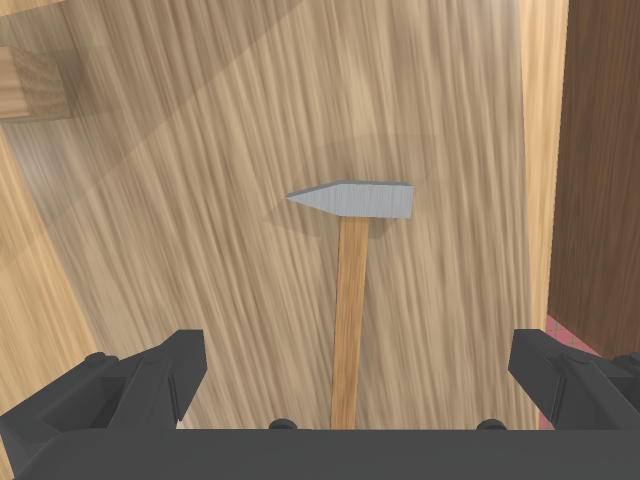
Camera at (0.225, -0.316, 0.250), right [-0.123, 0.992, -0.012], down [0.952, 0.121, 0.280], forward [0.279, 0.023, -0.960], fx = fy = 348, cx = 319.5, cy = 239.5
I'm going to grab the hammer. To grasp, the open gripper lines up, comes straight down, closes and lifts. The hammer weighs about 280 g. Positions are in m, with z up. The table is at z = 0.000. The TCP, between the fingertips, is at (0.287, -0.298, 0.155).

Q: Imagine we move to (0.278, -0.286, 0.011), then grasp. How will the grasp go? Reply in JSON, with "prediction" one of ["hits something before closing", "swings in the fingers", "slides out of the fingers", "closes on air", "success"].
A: {"prediction": "success"}

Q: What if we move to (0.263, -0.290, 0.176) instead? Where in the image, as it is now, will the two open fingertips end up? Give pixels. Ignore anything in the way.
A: (215, 320) and (618, 320)

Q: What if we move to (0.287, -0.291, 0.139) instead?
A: (240, 326) and (508, 326)

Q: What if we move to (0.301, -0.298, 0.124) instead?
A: (229, 336) and (461, 336)

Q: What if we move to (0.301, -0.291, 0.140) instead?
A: (237, 362) and (497, 362)
